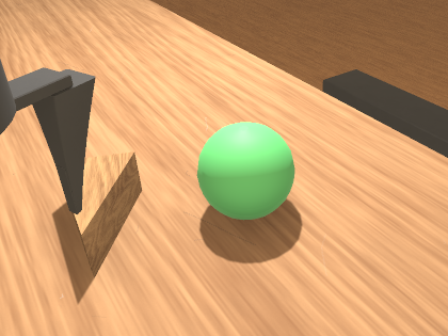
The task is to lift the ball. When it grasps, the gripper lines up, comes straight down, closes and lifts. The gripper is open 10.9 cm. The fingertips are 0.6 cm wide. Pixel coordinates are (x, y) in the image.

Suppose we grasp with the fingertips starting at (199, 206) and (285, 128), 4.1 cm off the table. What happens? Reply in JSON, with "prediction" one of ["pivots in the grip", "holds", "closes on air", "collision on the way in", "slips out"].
{"prediction": "holds"}
